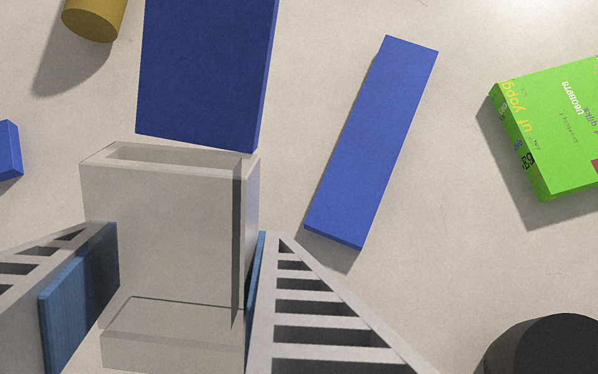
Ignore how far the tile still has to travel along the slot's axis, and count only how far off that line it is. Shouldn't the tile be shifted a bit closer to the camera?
Yes

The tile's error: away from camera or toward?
Away from the camera.

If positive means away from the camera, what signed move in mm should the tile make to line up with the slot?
-4.8 mm

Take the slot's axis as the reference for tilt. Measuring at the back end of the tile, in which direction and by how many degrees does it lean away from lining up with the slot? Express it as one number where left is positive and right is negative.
-8°

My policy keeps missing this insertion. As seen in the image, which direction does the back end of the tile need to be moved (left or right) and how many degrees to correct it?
Left, 8 degrees

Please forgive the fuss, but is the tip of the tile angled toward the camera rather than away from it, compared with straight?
Yes

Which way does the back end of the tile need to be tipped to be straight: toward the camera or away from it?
The back end needs to be tipped toward the camera.

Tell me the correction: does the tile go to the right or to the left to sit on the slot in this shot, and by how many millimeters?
To the left, 4.4 millimeters

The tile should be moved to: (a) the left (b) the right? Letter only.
a
